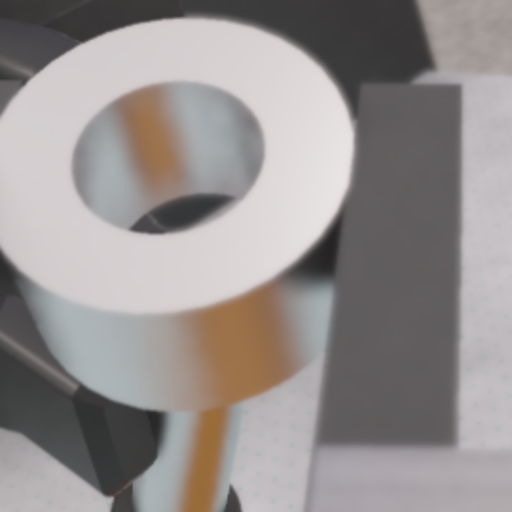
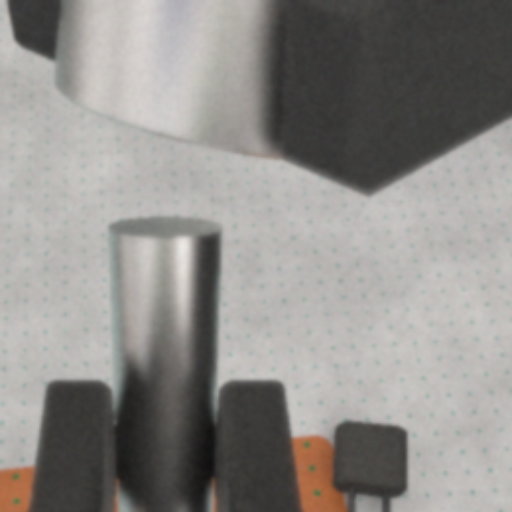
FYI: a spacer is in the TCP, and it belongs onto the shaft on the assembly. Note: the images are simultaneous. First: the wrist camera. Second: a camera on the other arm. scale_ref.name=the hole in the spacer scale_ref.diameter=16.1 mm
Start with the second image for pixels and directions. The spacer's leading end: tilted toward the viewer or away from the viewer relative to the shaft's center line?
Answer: away

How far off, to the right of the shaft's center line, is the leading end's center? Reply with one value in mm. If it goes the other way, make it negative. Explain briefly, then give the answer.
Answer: Leading end at [210, 114], shaft at [165, 226]
Gap along the axis ≈ 10.3 mm
Pushed straight on, it lands at [207, 222]
Its miss has a component of 41.9 px to the right
Scale that way ≈ 9.71 px/mm
Offset = 41.9 / 9.71 = 4.3 mm
=> +4.3

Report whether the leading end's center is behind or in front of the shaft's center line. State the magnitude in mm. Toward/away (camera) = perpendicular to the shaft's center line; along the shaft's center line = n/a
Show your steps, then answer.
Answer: The second image: leading end at [210, 114], shaft at [165, 226]
The first image: leading end at [198, 263], shaft at [209, 286]
Let g be the gap along the axis, d the offset away from the second image's camera, and s the offset to the right in the second image
s ≈ 4.3 mm
In the second image it looks 10.5 mm out along the axis: 0.98 g + 0.18 d = 10.5
In the first image it looks -1.2 mm across the axis (right is positive): 0.73 d - 0.68 s = -1.2
Solving: g = 10.3 mm, d = 2.4 mm
=> behind, 2.4 mm
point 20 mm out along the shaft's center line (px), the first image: [227, 159]
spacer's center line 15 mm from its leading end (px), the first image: [172, 166]
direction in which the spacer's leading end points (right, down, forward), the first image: [0.01, 0.59, 0.81]
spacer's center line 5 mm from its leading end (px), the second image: [221, 57]
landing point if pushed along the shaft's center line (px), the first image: [191, 324]

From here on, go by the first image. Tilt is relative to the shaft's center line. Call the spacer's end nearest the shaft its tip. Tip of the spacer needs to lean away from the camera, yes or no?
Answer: No
